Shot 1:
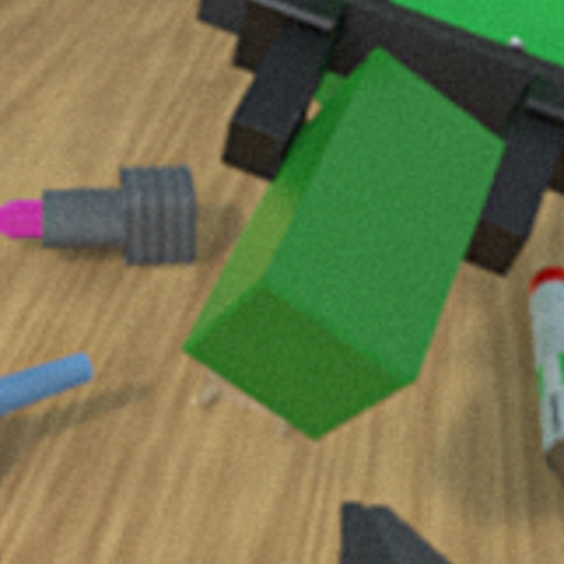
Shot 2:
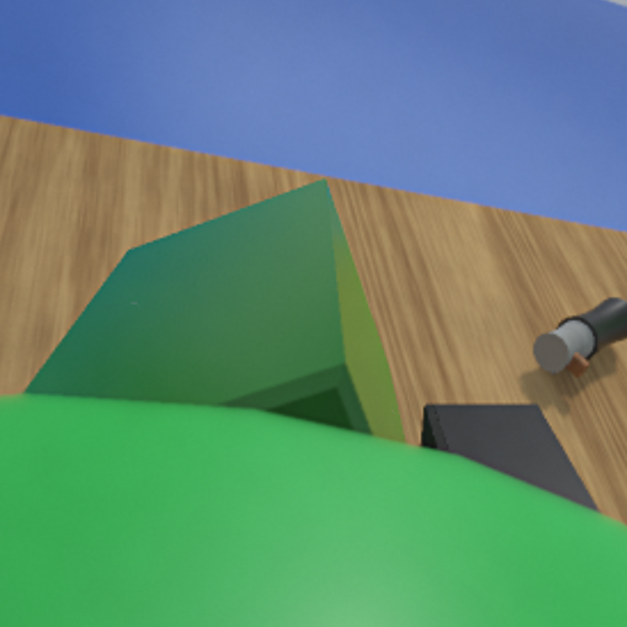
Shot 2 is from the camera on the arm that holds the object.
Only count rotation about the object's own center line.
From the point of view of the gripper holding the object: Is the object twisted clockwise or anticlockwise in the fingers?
Anticlockwise
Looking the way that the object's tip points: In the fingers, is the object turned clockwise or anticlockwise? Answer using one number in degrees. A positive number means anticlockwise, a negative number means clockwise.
20
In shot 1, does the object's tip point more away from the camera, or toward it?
Toward
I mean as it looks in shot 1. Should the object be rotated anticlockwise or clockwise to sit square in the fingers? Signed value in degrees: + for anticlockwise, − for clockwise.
20
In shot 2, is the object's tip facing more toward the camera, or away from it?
Away
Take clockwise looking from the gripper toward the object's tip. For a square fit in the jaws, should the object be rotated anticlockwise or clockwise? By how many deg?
Clockwise, 20°
